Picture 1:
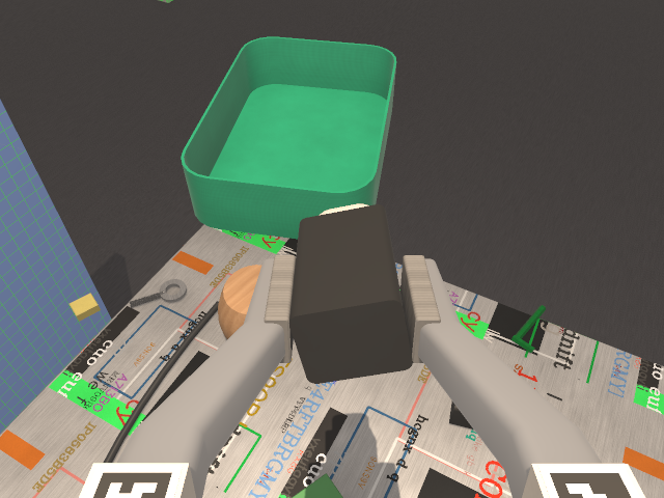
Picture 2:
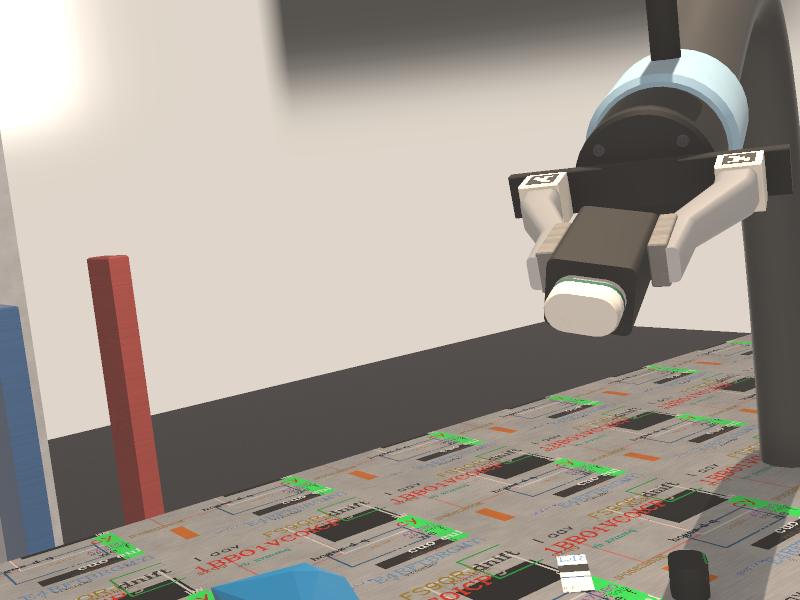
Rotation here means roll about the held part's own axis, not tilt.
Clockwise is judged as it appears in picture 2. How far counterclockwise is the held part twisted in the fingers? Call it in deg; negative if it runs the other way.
-12
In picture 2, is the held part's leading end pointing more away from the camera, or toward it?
Toward
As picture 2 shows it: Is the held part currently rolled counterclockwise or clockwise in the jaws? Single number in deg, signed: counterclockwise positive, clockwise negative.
-12
